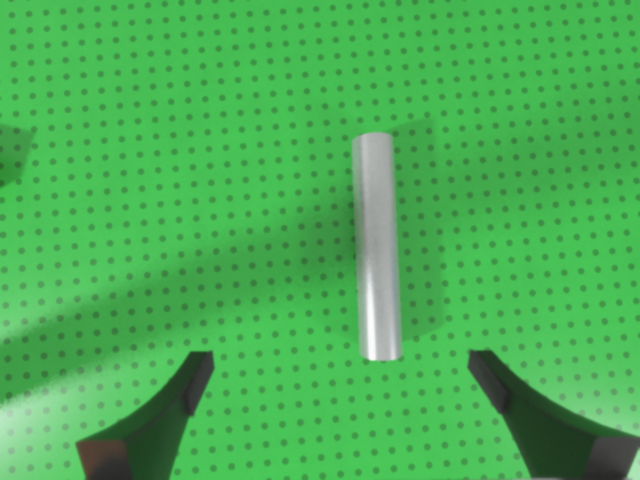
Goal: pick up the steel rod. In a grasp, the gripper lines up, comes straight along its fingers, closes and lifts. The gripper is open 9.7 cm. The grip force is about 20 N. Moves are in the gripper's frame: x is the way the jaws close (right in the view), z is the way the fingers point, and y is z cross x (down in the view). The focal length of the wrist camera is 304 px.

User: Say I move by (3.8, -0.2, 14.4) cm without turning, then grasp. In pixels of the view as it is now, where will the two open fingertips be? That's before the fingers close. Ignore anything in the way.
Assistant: (315, 240) and (431, 240)

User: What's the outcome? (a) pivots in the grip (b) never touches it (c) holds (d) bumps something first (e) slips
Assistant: c

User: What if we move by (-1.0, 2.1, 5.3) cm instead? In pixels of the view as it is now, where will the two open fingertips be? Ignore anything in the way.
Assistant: (230, 328) and (400, 328)

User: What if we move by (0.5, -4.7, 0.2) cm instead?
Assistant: (217, 240) and (500, 240)
